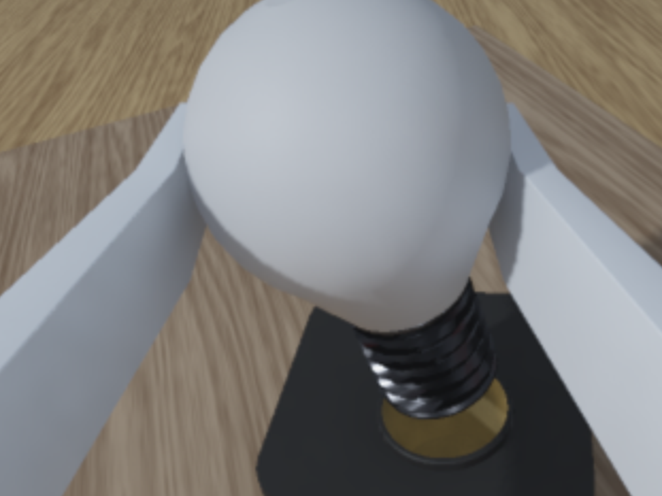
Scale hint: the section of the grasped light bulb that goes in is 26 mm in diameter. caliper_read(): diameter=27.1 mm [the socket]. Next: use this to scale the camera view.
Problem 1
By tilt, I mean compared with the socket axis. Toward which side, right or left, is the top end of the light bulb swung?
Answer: left
